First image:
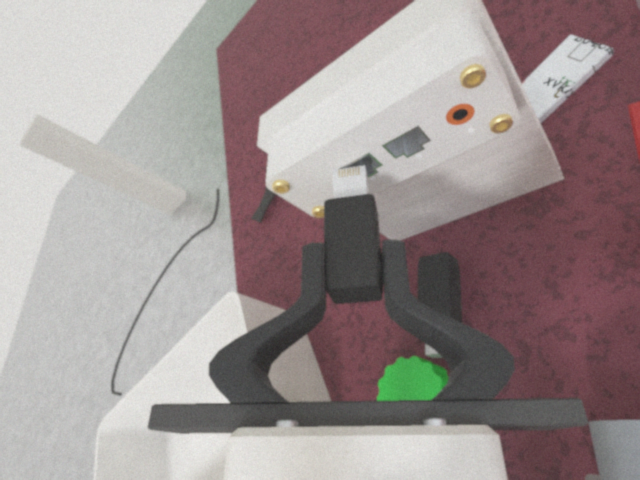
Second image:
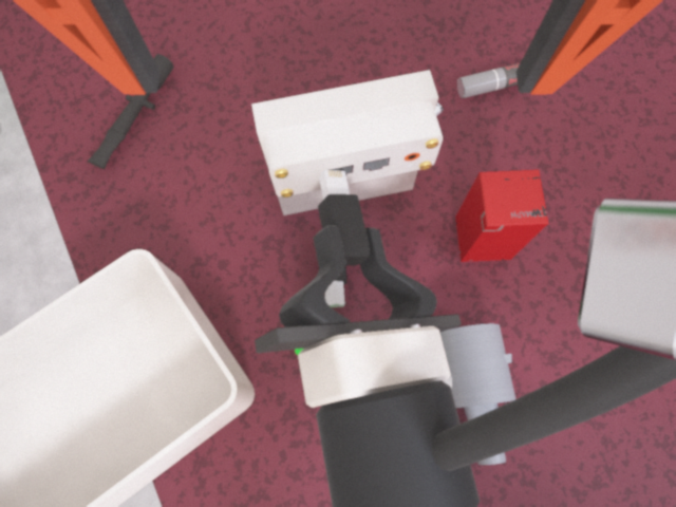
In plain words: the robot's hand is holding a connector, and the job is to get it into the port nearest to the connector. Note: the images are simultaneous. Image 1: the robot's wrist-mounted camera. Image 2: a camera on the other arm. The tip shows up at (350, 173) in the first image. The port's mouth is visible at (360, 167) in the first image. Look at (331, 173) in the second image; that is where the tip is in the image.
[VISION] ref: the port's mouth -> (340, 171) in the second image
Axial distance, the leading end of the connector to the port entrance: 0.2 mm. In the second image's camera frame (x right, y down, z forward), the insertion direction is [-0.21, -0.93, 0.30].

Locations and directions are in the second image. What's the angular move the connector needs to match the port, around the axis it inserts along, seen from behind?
27 degrees counterclockwise
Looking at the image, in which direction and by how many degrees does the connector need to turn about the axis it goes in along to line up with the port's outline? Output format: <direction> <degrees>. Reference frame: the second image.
counterclockwise 27
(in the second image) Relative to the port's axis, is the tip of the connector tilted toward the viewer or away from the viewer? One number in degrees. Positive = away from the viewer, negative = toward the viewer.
0
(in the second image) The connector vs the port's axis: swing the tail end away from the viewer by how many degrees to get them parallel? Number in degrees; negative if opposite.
0
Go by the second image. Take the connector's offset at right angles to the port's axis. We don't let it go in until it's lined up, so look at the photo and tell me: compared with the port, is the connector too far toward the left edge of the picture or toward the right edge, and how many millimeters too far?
Toward the left edge, 4 mm
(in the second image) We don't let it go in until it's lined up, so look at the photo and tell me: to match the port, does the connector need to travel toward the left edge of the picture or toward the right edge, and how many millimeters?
Toward the right edge, 4 mm
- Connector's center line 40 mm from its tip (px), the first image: (354, 273)
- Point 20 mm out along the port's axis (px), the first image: (363, 213)
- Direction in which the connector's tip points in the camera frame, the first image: [-0.01, -0.88, 0.47]
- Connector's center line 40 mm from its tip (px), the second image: (347, 246)
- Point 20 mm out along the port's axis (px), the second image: (348, 206)
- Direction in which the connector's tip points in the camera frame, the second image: [-0.19, -0.93, 0.30]
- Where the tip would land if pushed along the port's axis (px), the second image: (331, 172)
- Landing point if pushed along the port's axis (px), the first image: (350, 172)
